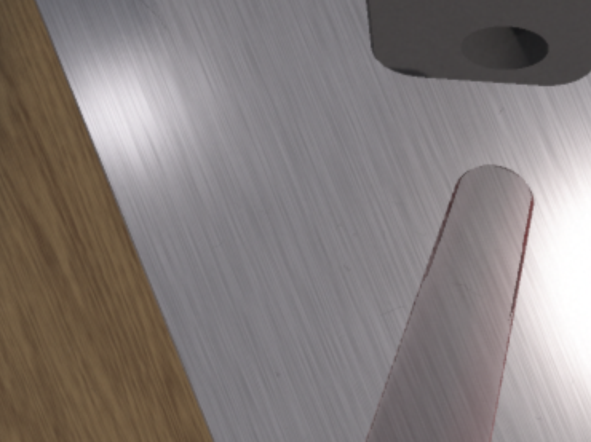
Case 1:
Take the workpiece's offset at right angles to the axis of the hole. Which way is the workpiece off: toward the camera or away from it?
Away from the camera, 1.3 mm.
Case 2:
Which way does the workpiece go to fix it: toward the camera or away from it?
Toward the camera, 1.3 mm.
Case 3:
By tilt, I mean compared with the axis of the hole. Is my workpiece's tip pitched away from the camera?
Yes.
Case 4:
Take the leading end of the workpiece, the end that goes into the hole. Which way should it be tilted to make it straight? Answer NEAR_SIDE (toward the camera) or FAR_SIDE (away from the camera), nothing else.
NEAR_SIDE
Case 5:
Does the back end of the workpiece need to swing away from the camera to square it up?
Yes
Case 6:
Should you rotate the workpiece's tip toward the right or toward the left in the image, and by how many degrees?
Toward the left, 9°
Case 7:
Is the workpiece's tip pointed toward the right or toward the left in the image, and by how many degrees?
Toward the right, 9°
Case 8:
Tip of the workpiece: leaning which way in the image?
Right
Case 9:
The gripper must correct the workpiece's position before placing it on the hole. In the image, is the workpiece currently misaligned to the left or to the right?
To the left
